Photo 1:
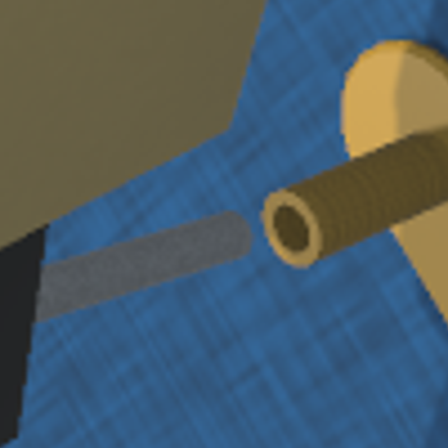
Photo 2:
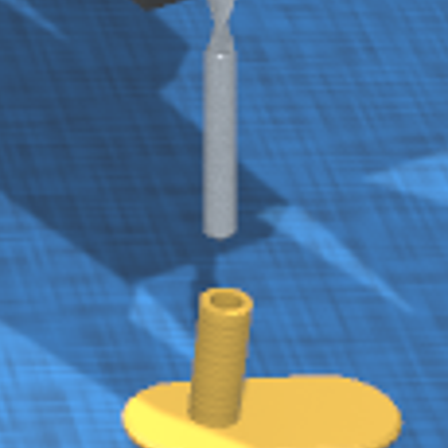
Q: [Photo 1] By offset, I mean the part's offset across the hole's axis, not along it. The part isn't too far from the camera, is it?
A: No, it isn't.
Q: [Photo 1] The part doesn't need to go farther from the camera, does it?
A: Yes, it does.
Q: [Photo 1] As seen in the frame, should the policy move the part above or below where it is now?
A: Below
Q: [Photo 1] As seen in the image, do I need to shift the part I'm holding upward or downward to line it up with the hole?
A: downward
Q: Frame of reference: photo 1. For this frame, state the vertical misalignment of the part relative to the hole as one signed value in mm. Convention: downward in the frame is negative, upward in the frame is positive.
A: +1.5 mm
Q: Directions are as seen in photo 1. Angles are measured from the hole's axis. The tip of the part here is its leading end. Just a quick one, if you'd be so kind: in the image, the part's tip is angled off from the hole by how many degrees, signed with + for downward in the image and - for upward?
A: +5°
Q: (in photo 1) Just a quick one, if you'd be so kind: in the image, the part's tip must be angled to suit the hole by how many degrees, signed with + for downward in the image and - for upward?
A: -5°
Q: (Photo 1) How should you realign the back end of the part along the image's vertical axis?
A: Tilt it down
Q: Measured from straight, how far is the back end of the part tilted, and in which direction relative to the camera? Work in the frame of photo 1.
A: 7°, toward the camera
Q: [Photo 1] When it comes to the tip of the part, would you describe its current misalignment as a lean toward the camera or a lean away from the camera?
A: Away
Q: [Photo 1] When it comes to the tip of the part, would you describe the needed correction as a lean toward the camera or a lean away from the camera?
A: Toward
